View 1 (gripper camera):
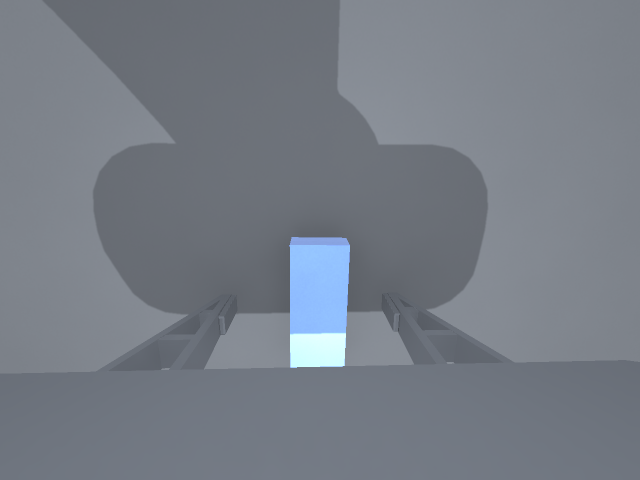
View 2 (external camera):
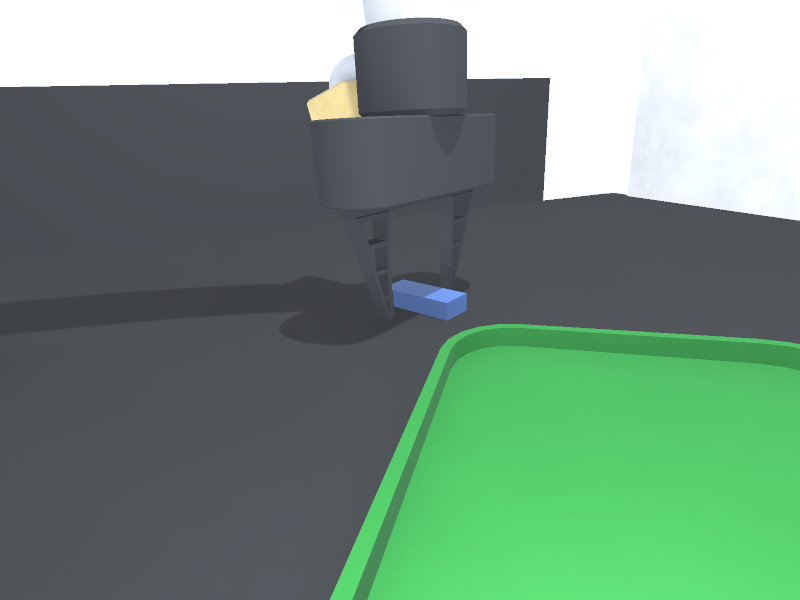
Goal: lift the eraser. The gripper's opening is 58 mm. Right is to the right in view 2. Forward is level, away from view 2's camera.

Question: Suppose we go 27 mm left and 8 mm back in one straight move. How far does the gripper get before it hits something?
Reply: About 19 mm
